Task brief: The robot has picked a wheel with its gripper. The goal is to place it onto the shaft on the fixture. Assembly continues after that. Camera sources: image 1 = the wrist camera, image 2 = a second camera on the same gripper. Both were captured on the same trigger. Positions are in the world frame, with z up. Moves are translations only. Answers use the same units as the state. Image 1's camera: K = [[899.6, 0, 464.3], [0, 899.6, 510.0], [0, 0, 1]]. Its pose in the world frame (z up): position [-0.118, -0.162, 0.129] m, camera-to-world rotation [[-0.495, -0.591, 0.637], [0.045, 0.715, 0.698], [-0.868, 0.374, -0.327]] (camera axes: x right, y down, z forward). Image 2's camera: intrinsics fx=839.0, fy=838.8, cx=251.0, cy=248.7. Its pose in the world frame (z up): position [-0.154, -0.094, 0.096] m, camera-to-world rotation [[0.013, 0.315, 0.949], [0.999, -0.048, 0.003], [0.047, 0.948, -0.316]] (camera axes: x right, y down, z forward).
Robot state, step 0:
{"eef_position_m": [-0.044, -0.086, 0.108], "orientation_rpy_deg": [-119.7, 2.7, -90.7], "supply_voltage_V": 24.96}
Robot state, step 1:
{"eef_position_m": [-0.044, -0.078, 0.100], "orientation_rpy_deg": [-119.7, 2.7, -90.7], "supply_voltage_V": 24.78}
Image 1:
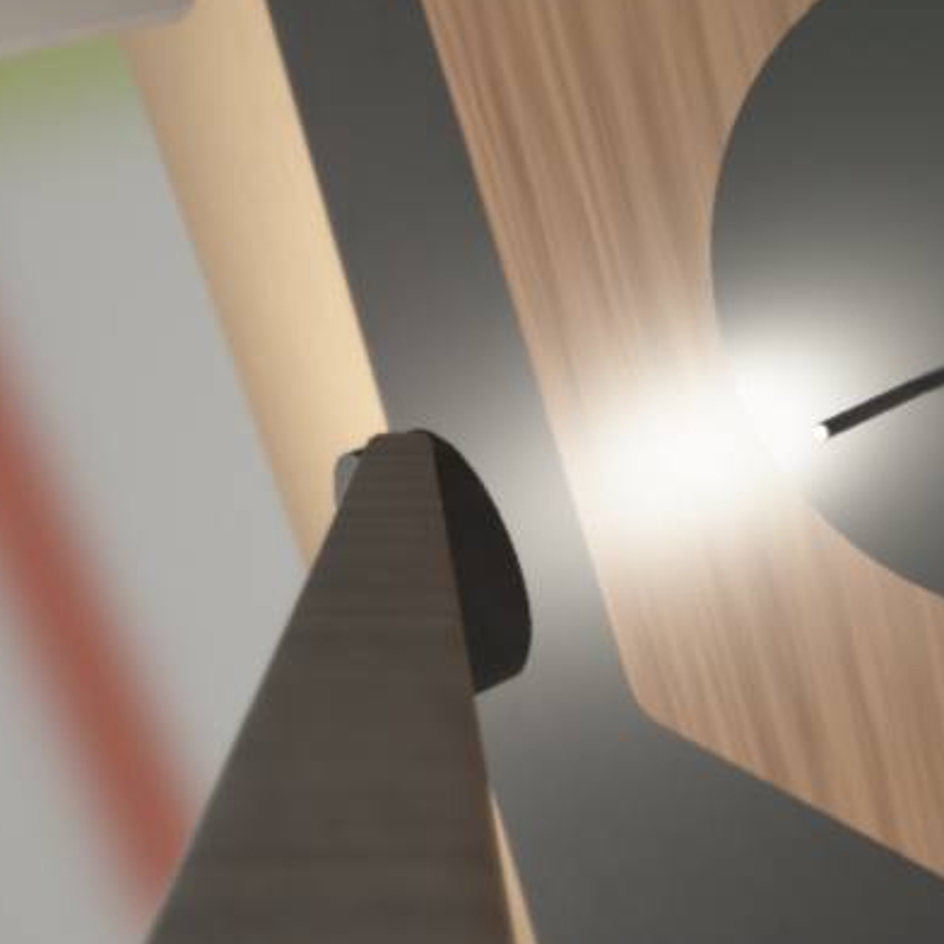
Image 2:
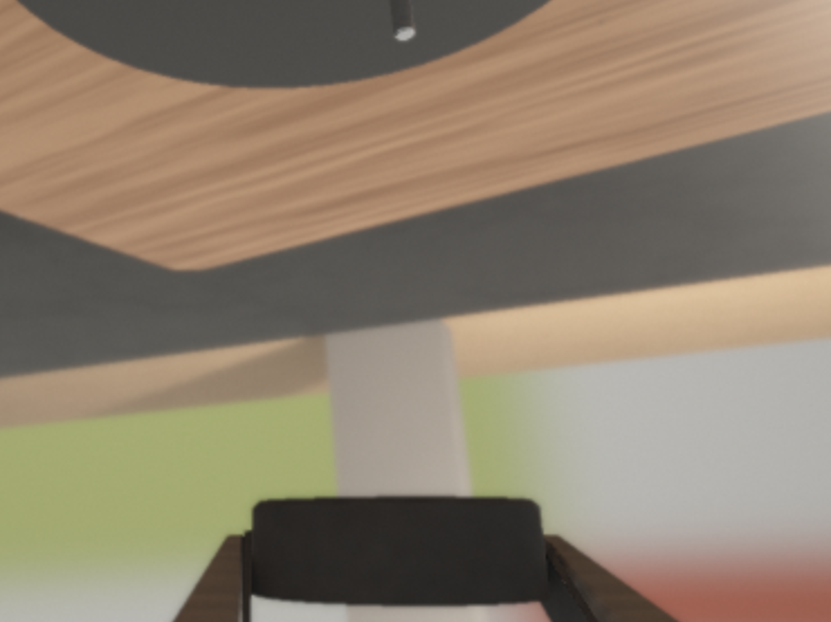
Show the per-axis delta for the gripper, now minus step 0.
[0.000, 0.008, -0.008]
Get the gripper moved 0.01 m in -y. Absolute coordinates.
[-0.044, -0.088, 0.100]
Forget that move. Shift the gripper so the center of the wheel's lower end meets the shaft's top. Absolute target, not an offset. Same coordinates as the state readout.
[-0.045, -0.070, 0.036]
